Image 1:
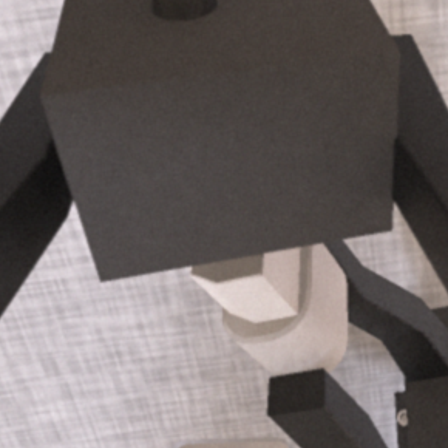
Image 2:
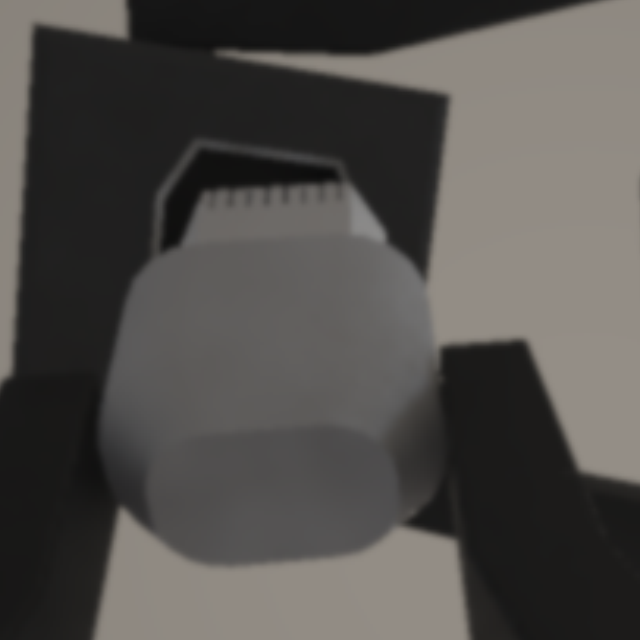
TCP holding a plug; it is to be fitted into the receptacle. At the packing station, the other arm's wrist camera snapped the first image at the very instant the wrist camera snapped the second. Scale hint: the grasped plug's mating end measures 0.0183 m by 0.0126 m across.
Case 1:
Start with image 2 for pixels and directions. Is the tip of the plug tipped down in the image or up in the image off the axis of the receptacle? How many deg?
up, 20 degrees
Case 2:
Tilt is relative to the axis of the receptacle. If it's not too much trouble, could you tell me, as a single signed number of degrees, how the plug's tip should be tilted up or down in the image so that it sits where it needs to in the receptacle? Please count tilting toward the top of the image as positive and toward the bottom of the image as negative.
-20°
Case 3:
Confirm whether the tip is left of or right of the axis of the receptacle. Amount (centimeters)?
right, 0.08 cm
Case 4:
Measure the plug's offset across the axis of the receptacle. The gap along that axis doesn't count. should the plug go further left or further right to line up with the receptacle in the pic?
further left
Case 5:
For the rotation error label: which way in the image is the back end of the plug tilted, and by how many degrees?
Left, 10°
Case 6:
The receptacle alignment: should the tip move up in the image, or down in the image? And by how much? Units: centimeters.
up, 0.15 cm
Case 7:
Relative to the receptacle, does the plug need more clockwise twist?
Yes.
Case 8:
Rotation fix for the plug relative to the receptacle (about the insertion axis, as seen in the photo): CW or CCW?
CW
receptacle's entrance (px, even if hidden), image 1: [213, 184]
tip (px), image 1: [229, 231]
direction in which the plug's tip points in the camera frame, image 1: [-0.33, -0.64, -0.69]
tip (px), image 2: [285, 250]
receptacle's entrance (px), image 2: [262, 224]
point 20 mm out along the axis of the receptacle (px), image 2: [293, 245]
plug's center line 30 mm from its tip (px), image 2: [278, 431]
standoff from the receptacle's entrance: 0.95 cm
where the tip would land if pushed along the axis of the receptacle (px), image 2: [271, 240]
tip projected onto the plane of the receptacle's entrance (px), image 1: [223, 187]
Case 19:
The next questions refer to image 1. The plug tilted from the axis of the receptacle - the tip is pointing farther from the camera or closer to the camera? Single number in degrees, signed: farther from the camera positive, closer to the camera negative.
-7
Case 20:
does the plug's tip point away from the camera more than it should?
no
